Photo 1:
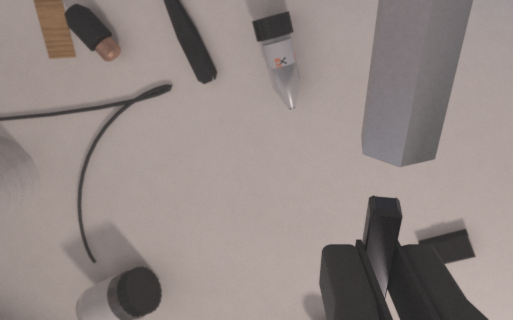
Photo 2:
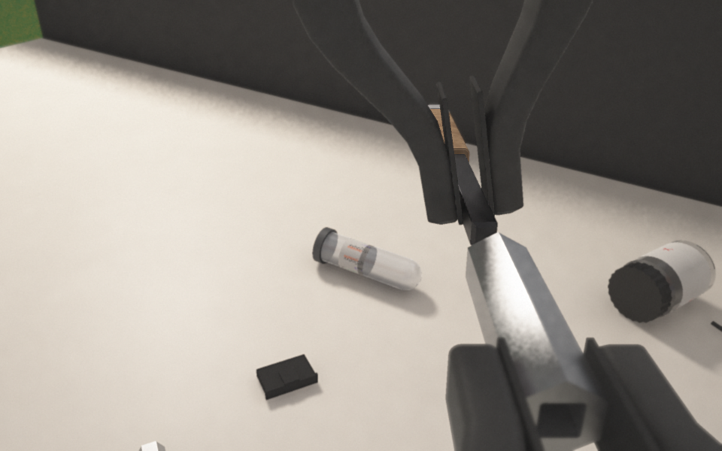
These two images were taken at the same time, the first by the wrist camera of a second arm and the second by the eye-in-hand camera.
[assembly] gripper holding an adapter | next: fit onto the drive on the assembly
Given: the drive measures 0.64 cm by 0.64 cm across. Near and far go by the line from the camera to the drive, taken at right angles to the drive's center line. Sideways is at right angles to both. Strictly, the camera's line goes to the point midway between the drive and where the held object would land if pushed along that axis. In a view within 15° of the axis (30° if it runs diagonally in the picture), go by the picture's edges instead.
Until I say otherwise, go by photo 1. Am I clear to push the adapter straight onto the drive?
Yes. It's lined up and straight, so guide it straight on.
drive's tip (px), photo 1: [385, 203]
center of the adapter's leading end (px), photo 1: [395, 148]
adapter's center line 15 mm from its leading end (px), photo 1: [409, 72]
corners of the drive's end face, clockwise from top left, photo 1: [372, 194], [397, 197], [400, 212], [373, 209]
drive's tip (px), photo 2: [484, 235]
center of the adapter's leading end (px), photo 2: [495, 261]
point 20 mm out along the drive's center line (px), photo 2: [501, 277]
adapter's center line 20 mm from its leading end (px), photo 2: [515, 311]
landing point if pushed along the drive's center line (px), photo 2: [484, 235]
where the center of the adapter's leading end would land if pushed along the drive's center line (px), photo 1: [385, 203]
